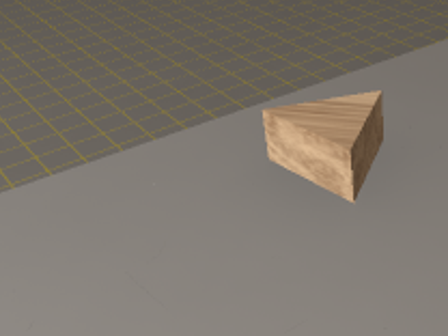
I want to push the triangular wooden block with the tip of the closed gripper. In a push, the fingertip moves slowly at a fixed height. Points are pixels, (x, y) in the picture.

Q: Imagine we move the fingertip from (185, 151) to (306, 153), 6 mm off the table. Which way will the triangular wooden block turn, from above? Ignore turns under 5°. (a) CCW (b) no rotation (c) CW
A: c
